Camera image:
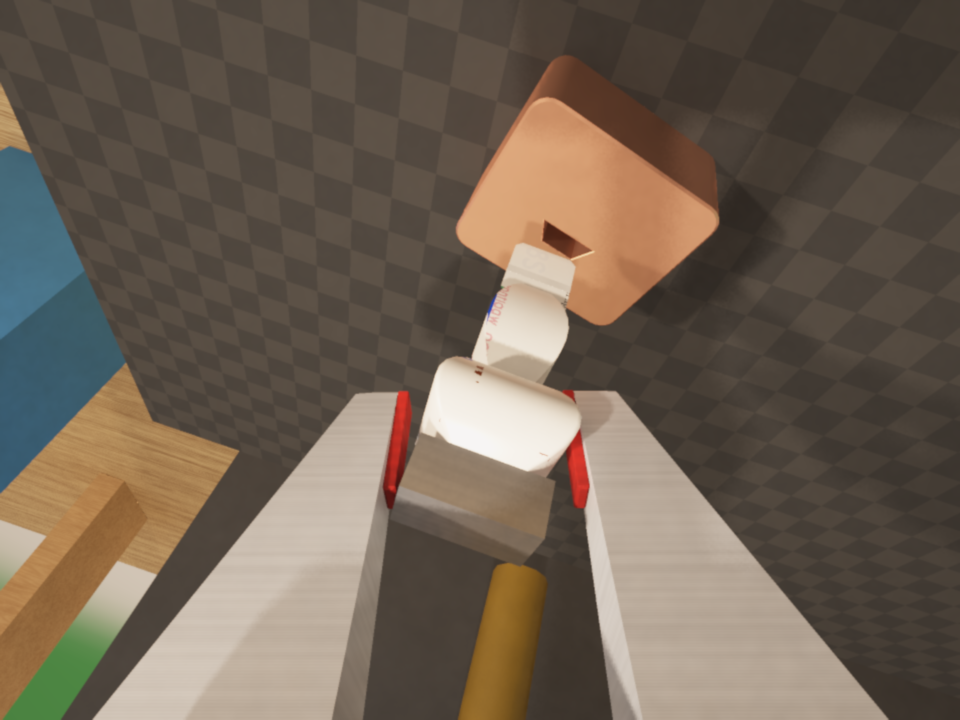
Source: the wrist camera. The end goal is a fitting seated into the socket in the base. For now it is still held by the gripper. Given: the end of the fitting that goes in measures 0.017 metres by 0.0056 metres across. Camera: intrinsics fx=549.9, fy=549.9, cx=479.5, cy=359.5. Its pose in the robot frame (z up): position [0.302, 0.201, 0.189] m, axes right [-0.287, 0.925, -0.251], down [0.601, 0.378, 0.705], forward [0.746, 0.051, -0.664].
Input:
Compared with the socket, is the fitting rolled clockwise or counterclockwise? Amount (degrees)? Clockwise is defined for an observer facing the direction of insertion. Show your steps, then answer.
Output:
Across its tip, its midline runs from (521, 249) to (566, 266)
Matched to the socket, that would run from (524, 245) to (563, 270)
So it's rolled about 14° counterclockwise
Answer: Counterclockwise, 14°

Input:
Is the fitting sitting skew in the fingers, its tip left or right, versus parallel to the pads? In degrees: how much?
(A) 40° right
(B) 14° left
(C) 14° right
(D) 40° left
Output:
C

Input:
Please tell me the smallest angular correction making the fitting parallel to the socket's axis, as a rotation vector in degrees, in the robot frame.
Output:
[0, 0, 0]

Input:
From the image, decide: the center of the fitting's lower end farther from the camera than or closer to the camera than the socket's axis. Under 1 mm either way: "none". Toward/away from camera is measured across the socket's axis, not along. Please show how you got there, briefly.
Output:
Tip at (544, 258), socket at (562, 243)
Gap along the axis ≈ 29.8 mm
Pushed straight in, it lands at (560, 202)
Its miss has a component of 39.2 px closer to the camera
Scale that way ≈ 2.73 px/mm
Offset = 39.2 / 2.73 = 14.4 mm
Answer: Closer

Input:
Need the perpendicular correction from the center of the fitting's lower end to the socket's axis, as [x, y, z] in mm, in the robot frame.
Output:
[13.4, 6.5, 0.0]

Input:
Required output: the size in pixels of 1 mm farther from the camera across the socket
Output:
2.6

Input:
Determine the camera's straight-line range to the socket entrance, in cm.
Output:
18.7 cm

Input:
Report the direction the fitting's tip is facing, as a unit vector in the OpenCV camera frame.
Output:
[0.25, -0.70, 0.66]

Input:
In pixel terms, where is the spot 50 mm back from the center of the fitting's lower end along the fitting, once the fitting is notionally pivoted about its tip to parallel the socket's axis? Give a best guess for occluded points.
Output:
(503, 393)
